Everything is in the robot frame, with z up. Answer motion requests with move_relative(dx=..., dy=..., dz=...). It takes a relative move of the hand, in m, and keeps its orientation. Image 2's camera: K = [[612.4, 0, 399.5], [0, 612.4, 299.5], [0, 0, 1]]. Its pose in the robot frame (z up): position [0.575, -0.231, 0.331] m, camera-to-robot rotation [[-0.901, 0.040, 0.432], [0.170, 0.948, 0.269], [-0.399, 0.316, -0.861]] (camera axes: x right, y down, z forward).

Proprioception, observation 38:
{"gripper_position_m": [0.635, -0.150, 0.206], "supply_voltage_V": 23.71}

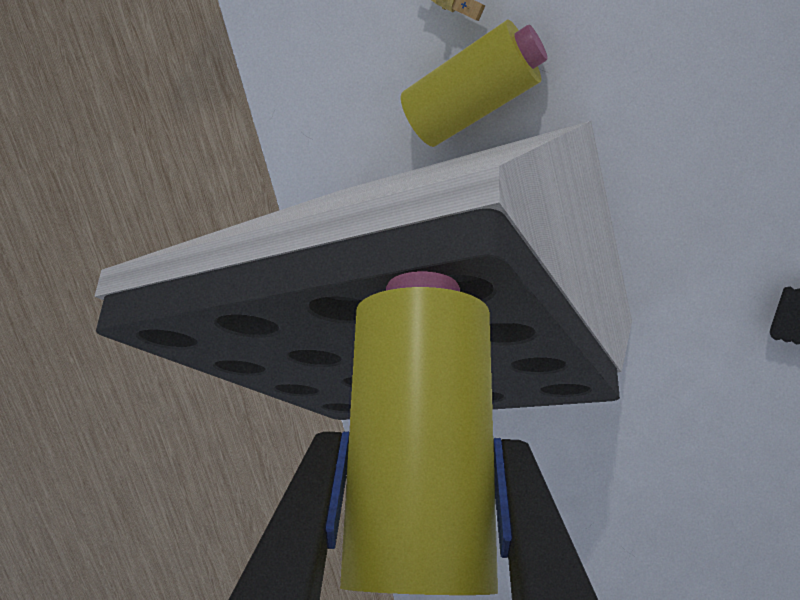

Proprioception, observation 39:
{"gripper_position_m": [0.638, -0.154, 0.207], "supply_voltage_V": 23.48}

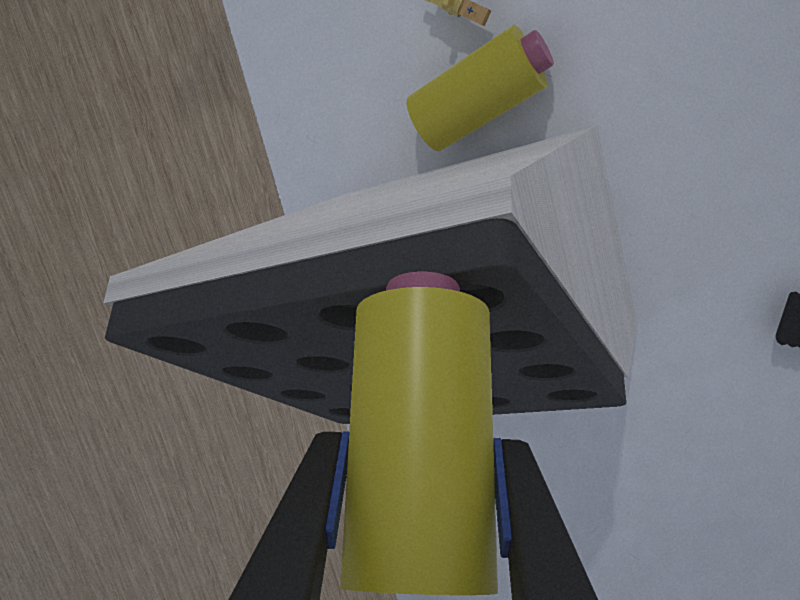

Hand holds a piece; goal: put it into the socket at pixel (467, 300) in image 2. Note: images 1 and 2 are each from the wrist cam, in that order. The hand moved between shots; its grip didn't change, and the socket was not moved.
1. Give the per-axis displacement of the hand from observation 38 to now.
[0.003, -0.004, 0.001]

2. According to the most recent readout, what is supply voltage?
23.48 V

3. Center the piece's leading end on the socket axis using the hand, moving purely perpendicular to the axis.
move_relative(dx=-0.007, dy=0.011, dz=-0.014)
